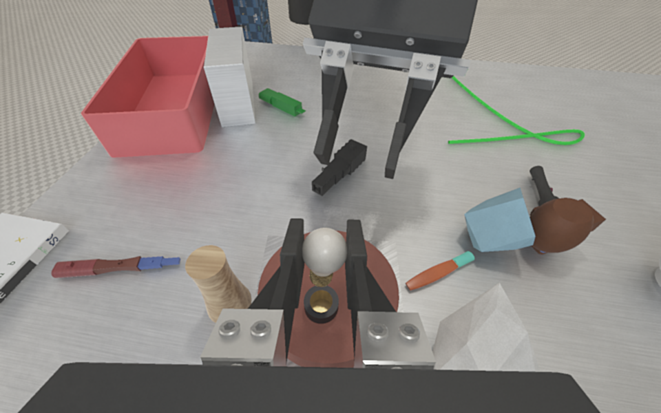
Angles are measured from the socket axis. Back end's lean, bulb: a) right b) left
a

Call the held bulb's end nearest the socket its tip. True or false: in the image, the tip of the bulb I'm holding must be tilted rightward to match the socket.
True

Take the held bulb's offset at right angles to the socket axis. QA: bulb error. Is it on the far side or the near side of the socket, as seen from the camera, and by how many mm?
Far side, 3.0 mm

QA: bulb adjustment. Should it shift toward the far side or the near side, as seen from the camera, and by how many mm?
Near side, 3.0 mm
